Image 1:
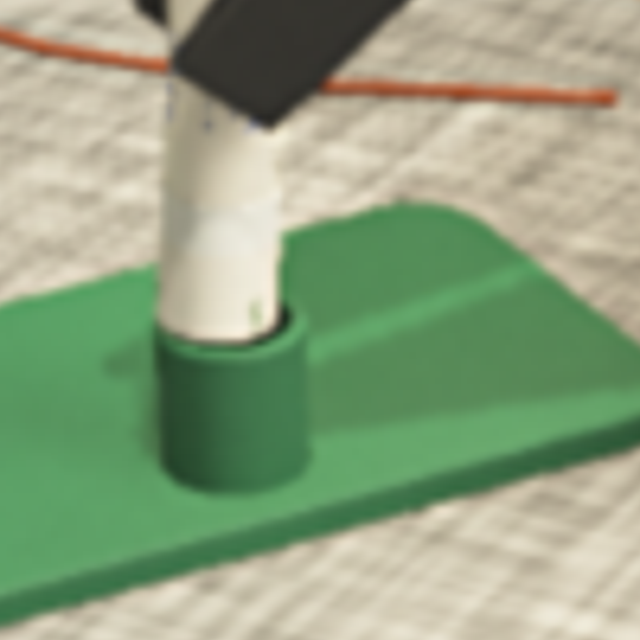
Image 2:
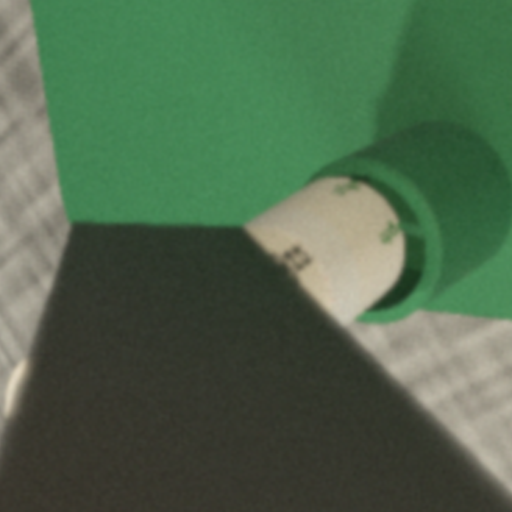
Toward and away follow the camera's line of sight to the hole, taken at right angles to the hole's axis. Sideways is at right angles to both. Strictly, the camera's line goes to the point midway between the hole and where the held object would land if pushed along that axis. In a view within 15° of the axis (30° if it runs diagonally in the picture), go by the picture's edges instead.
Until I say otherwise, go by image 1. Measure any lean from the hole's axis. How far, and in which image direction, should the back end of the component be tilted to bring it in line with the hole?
5° to the left

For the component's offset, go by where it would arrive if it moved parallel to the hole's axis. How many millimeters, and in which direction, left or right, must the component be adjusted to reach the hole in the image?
1.8 mm, right

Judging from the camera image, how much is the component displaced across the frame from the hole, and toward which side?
1.8 mm toward the left

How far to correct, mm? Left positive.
-1.8 mm
